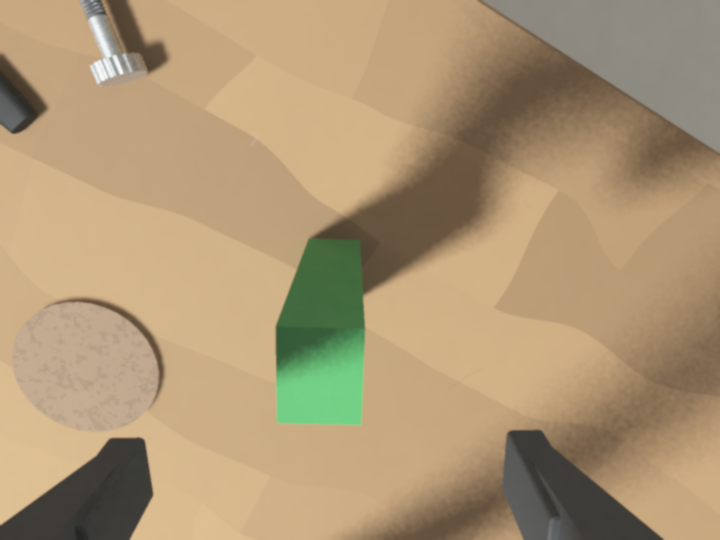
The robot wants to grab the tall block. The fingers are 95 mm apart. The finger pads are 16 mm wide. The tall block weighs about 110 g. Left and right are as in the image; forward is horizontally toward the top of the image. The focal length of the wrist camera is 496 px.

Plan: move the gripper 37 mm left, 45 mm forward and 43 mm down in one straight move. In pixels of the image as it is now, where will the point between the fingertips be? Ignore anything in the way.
(218, 259)

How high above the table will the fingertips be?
114 mm

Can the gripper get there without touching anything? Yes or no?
Yes

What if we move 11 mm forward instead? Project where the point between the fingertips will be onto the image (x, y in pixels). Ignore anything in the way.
(326, 427)

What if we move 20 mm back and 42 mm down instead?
(334, 433)
